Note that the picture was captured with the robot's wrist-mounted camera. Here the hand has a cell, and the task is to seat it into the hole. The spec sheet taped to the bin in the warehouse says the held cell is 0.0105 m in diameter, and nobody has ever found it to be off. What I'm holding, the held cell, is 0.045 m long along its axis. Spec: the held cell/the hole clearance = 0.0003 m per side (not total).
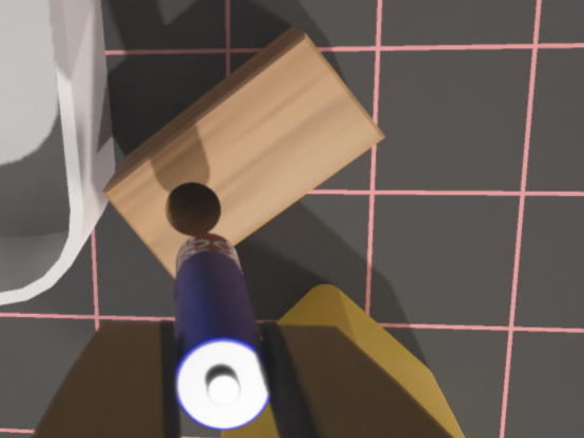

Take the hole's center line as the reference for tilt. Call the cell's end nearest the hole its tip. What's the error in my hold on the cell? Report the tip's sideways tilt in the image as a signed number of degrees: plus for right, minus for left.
-4°

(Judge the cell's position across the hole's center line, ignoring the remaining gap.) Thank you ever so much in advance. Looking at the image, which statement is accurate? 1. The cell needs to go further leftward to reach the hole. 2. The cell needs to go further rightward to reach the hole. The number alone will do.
1

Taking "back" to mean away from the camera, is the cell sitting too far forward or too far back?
too far back

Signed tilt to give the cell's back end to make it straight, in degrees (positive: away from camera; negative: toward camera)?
+5°

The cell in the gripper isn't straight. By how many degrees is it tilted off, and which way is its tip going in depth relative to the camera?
5°, tip away from the camera
